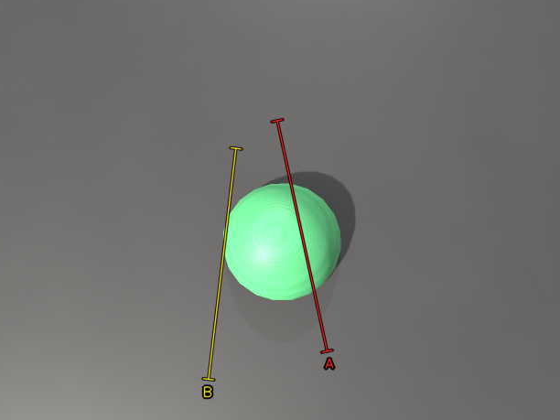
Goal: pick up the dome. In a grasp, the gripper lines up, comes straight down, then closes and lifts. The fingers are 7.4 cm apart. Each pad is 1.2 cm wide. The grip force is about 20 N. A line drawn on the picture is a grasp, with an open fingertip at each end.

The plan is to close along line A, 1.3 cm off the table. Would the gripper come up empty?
Yes
